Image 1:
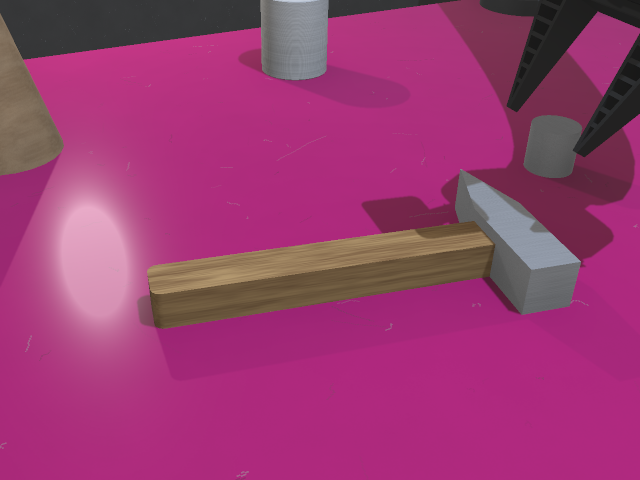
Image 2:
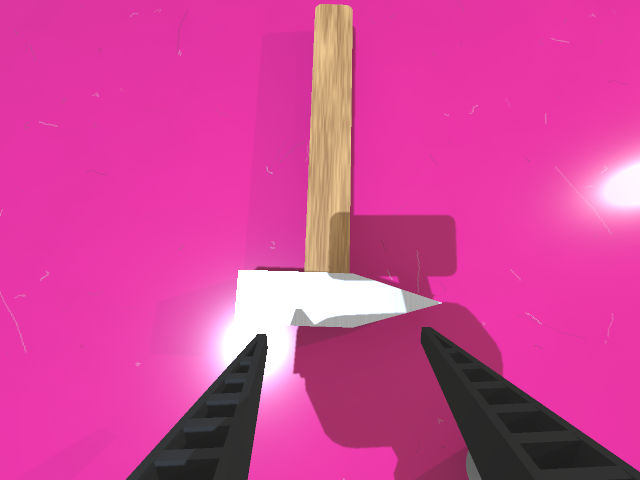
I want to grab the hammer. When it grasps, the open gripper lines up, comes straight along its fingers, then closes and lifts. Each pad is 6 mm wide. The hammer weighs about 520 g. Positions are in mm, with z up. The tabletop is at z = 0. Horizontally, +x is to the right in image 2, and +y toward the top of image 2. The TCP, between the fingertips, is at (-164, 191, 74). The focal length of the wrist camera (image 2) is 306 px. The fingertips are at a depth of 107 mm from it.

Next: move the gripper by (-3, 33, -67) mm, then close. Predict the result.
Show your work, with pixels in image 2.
Open fingertips: (282, 266) and (374, 263)
Their height above the table: 7 mm
Way in: a finger hits the hammer at (383, 286).
Answer: A finger hits the hammer on the way in.

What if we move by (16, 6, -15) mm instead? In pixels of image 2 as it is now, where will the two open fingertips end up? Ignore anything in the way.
(313, 319) and (446, 314)

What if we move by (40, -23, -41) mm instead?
(364, 381) and (478, 376)
